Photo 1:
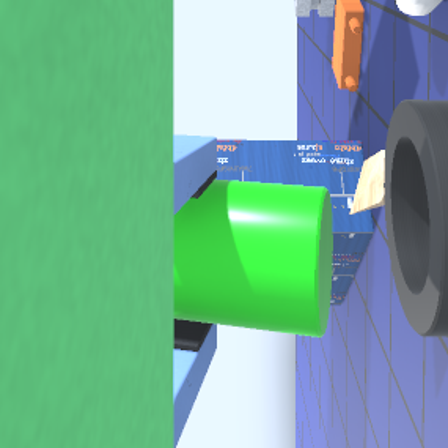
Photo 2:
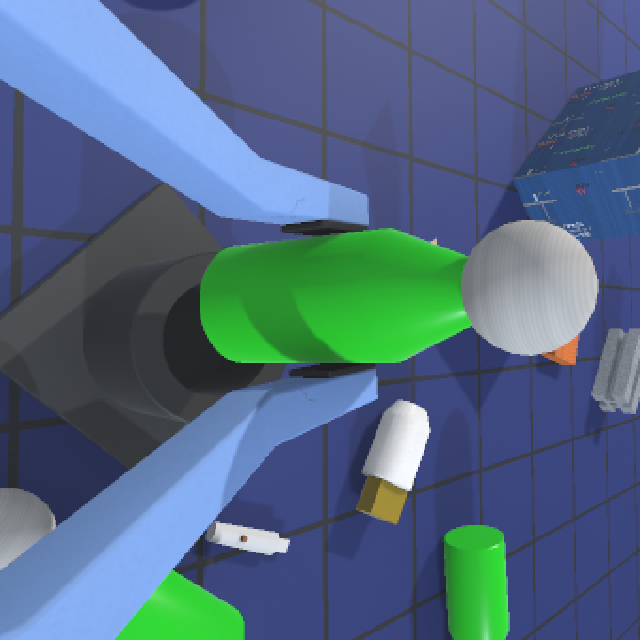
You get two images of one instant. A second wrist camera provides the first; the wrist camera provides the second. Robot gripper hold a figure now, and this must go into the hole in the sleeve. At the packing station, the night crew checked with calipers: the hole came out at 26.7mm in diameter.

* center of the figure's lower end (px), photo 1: [326, 260]
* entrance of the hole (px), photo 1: [408, 213]
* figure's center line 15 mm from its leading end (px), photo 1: [241, 252]
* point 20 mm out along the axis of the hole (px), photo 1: [295, 212]
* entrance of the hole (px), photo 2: [220, 338]
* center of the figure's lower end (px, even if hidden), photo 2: [243, 304]
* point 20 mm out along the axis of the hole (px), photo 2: [271, 339]
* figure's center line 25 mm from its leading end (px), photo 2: [343, 298]
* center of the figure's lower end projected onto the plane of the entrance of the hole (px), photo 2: [207, 306]
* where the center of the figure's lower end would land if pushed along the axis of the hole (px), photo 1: [412, 261]
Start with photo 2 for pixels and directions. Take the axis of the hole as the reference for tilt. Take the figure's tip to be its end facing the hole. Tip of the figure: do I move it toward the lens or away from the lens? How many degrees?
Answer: Away from the lens, 15°
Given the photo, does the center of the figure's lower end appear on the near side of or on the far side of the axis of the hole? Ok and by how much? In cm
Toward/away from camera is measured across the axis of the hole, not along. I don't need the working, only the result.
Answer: 0.3 cm to the near side
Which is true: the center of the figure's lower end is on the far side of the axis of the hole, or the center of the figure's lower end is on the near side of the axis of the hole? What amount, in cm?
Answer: 0.3 cm to the near side
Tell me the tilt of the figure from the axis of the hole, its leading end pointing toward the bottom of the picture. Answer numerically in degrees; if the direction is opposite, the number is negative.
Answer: 1
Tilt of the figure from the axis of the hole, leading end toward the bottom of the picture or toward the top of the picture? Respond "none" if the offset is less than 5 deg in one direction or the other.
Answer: none
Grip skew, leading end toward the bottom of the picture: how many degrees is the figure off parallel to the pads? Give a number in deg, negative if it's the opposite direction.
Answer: 0
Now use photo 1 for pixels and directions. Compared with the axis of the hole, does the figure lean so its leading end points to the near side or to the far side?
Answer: near side
